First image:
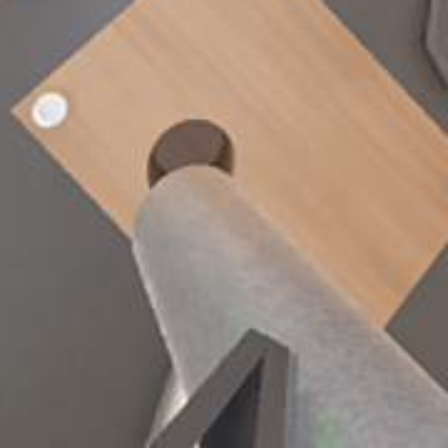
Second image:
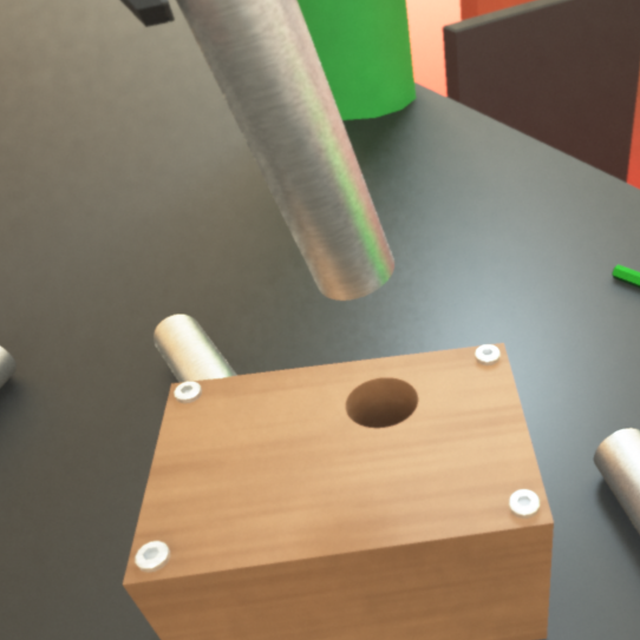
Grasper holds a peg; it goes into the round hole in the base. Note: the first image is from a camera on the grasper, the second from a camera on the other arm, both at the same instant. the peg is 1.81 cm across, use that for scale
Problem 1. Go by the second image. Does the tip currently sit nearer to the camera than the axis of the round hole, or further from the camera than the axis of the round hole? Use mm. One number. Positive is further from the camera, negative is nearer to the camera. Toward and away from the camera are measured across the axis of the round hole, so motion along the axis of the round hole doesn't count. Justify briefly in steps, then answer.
Tip at (355, 272), round hole at (381, 401)
Gap along the axis ≈ 38.6 mm
Pushed straight in, it lands at (378, 396)
Its miss has a component of 6.2 px further from the camera
Scale that way ≈ 2.59 px/mm
Offset = 6.2 / 2.59 = 2.4 mm
Answer: +2.4
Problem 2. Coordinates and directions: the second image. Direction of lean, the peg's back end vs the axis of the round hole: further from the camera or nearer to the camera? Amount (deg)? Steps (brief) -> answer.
If it were straight, the peg would be seen about 57° from end-on
It's seen about 54° from end-on
Its back end leans 57 - 54 = 3° nearer to the camera, so its tip points further from the camera
Answer: nearer, 3°
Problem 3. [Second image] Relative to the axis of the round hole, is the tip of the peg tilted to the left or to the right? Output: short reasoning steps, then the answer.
Tip at (355, 272)
50 mm back along its center line: (260, 53)
If it were straight, that would be at (312, 34)
The difference has a component of 53.8 px to the left
At about 5.8 px/mm, that's 53.8 / 5.8 = 9.3 mm
Its back end leans asin(9.3 / 50) = 11° that way, so its tip points to the right
Answer: right
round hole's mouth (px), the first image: (191, 164)
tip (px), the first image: (190, 224)
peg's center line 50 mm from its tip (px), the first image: (302, 399)
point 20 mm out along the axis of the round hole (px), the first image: (194, 184)
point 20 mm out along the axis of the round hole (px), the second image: (371, 342)
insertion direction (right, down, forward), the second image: [0.04, 0.72, 0.69]
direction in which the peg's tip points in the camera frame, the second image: [0.20, 0.63, 0.75]
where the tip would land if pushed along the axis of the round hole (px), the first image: (185, 176)
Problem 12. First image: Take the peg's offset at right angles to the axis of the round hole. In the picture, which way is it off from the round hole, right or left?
left
